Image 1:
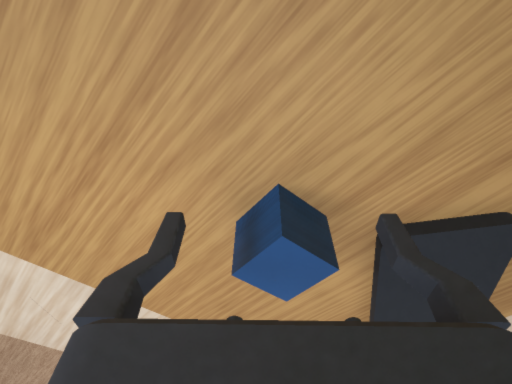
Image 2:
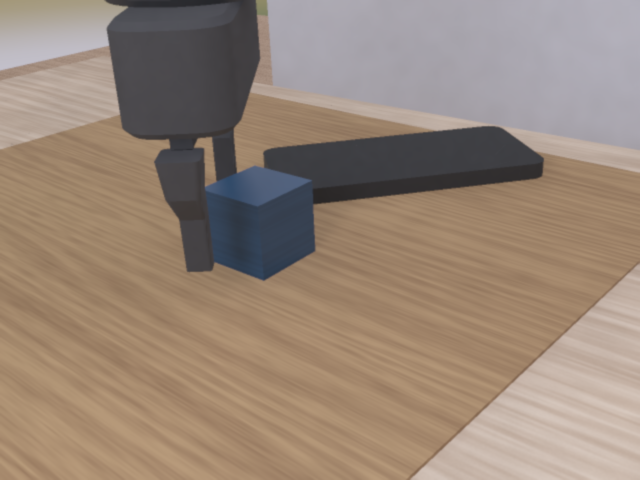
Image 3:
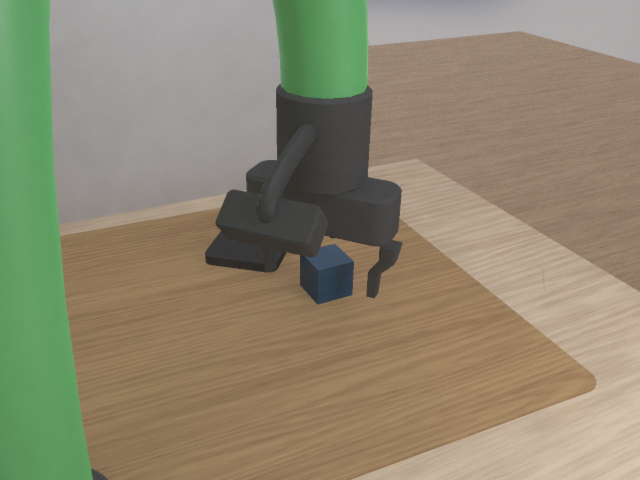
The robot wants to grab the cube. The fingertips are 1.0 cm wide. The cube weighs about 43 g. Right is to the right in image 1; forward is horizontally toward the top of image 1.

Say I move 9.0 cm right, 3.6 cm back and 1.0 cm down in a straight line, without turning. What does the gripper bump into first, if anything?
The cube
